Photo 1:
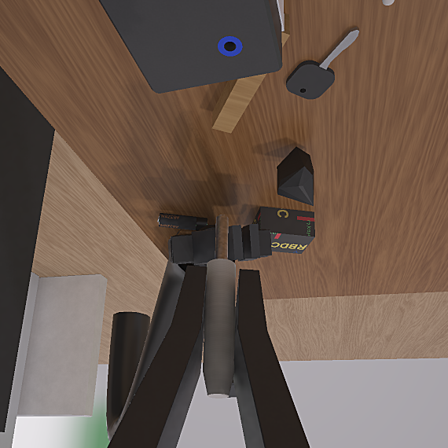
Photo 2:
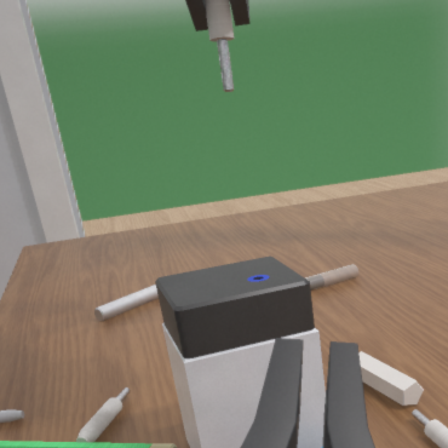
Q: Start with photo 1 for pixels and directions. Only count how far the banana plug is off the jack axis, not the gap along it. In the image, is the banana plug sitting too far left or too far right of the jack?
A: Left
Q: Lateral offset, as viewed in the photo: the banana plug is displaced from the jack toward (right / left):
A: Left
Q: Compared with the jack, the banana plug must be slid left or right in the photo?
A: Right
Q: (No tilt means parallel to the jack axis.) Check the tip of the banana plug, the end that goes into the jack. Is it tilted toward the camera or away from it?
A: Away from it
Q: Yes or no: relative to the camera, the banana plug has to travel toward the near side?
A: No
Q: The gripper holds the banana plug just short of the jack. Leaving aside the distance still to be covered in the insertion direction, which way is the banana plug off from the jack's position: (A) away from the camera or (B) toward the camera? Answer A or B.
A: B
